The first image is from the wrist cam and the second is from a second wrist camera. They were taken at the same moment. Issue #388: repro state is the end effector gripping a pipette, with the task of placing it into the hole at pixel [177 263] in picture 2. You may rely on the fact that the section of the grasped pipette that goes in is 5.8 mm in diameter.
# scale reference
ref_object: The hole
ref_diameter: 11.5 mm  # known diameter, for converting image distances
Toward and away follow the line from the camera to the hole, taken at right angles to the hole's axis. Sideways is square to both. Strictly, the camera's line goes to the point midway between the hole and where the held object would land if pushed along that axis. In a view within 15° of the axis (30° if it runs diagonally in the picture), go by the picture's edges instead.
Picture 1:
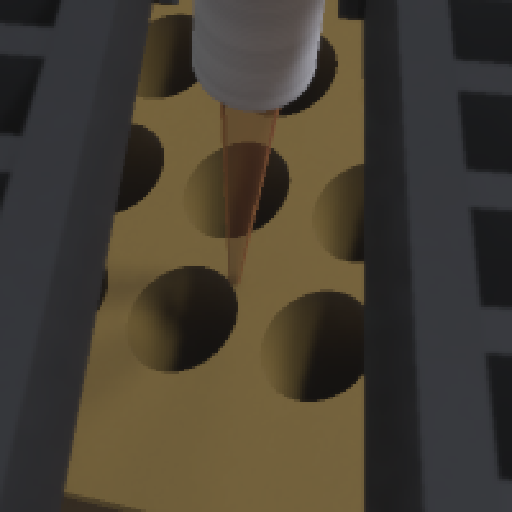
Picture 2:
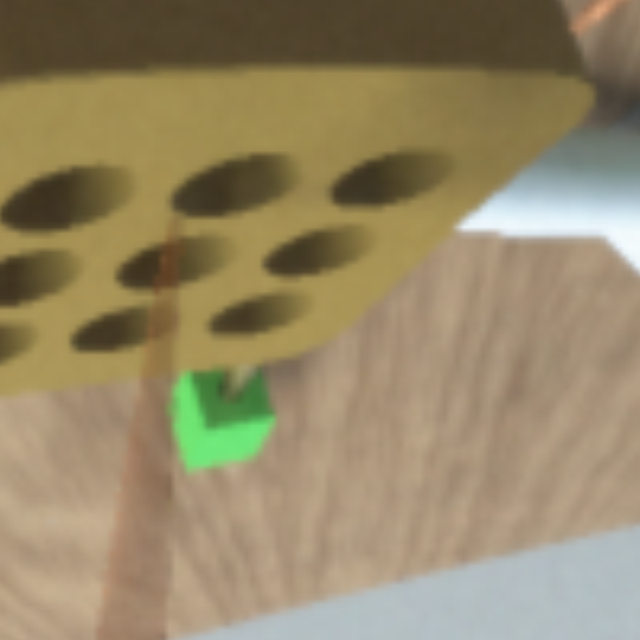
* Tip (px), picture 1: [234, 279]
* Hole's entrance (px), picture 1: [236, 189]
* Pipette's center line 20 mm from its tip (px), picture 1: [243, 183]
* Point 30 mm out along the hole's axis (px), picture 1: [137, 14]
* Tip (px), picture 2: [175, 219]
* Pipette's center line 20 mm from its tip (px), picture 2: [152, 431]
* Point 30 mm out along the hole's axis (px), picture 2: [265, 569]
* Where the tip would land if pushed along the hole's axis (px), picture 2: [174, 216]
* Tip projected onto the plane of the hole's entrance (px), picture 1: [235, 281]
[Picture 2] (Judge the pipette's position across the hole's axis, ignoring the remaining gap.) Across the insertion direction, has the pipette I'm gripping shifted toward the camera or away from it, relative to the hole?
It has shifted toward the camera.
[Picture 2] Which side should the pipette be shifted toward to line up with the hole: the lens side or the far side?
the far side
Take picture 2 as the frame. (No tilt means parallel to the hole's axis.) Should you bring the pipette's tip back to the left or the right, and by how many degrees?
The left, 19°
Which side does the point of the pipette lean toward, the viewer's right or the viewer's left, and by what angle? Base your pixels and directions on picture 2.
The viewer's right, 19°
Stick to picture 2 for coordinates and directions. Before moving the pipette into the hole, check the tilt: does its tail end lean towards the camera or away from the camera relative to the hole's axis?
Towards
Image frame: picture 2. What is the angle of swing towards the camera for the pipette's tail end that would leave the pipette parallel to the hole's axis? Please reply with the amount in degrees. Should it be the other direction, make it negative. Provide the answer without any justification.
-8
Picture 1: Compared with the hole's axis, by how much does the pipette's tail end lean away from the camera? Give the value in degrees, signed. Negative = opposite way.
-14
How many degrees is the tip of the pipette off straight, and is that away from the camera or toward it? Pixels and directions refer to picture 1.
14°, away from the camera
